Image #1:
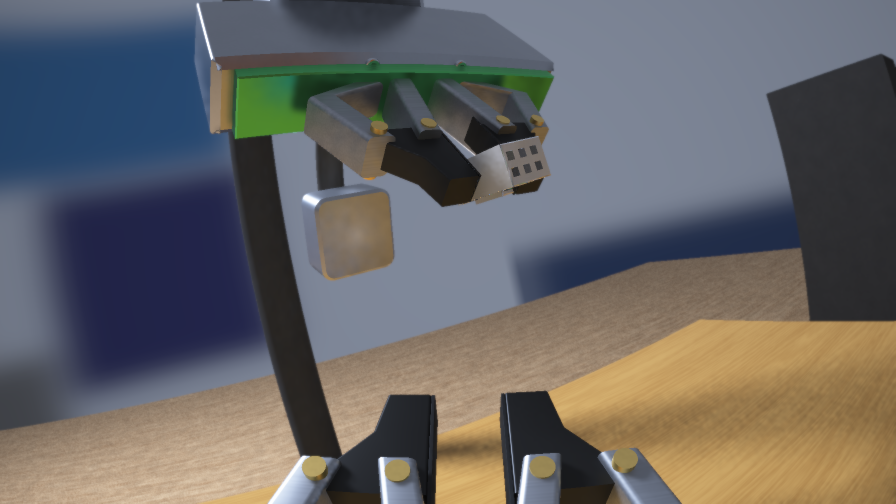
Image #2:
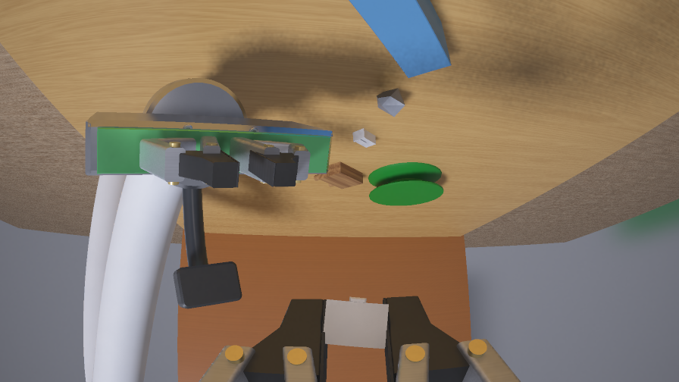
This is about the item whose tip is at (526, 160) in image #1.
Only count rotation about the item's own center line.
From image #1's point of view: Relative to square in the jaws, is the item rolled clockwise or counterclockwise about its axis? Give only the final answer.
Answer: counterclockwise

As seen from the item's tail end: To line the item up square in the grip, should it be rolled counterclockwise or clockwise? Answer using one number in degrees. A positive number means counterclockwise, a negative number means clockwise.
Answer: 7

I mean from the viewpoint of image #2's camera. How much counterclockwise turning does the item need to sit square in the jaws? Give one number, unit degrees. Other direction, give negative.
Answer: 7
